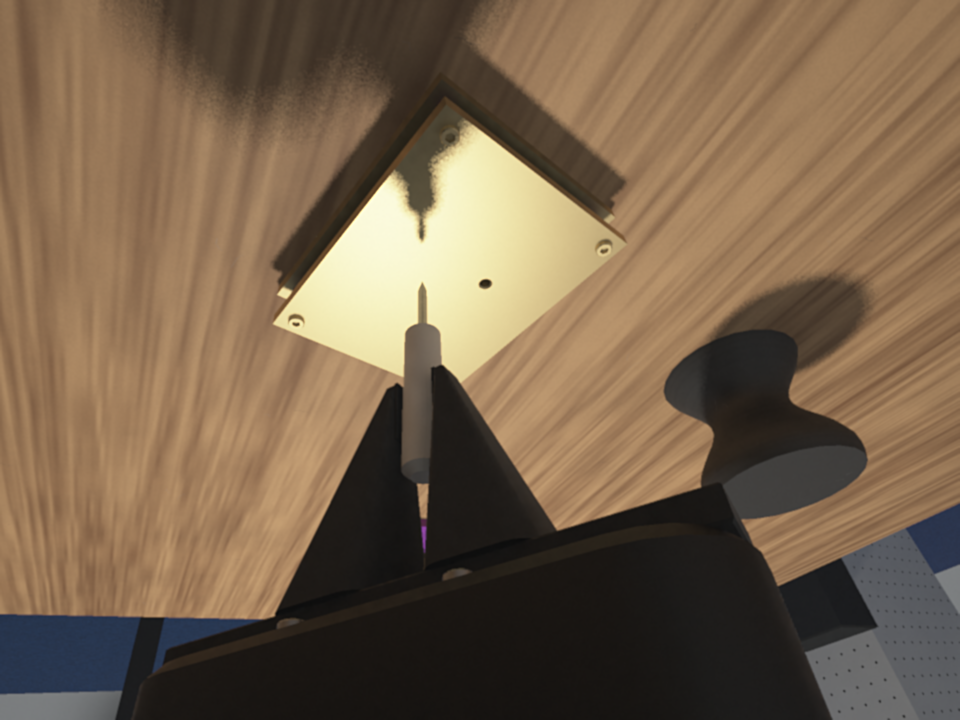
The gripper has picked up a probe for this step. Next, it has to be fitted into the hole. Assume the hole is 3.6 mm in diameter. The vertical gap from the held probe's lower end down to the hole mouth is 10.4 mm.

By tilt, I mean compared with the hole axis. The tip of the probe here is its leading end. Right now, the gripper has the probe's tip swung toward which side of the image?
Right
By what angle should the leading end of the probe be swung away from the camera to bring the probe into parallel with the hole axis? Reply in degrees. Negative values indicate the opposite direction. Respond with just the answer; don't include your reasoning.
-2
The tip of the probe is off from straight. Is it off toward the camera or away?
away
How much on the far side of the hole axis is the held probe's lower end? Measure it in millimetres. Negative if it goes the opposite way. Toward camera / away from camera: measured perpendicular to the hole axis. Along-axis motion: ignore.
-13.8
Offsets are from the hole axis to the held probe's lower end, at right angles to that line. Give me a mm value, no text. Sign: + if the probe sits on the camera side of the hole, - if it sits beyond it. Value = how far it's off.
13.8
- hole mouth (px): (485, 284)
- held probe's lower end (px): (422, 281)
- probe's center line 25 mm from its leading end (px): (422, 344)
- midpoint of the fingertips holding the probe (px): (421, 381)
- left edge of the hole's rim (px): (479, 284)
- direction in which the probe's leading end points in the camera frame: [-0.07, -0.75, 0.66]
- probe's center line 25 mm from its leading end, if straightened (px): (427, 345)
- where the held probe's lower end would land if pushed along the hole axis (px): (420, 258)
